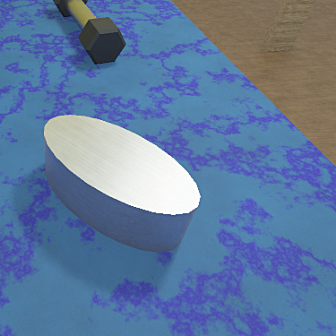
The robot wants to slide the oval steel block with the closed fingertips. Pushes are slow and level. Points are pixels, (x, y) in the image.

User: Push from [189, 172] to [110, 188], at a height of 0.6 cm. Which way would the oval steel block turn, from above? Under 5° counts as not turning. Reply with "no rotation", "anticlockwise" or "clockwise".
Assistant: no rotation
